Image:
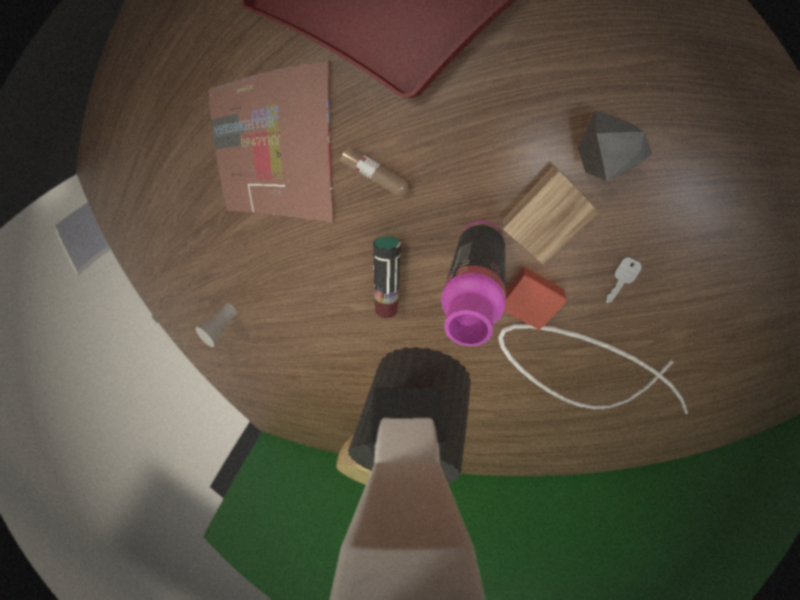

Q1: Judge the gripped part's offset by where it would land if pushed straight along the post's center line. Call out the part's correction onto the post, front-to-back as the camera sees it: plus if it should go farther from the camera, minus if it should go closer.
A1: +17.1 mm
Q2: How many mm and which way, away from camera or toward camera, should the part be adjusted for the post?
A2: 17.1 mm away from the camera.
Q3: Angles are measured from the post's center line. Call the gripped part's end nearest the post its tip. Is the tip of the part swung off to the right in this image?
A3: No.
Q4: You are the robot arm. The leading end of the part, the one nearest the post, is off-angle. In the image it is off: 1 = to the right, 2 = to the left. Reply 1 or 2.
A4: 2
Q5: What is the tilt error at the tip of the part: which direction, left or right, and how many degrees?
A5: Left, 4°
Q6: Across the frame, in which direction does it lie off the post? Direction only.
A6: left
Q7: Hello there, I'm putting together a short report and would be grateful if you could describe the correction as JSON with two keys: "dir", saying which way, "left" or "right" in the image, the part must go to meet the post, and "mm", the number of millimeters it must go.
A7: {"dir": "right", "mm": 12.1}
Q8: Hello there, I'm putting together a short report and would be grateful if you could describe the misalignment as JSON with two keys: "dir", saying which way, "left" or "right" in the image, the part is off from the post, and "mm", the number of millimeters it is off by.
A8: {"dir": "left", "mm": 12.1}
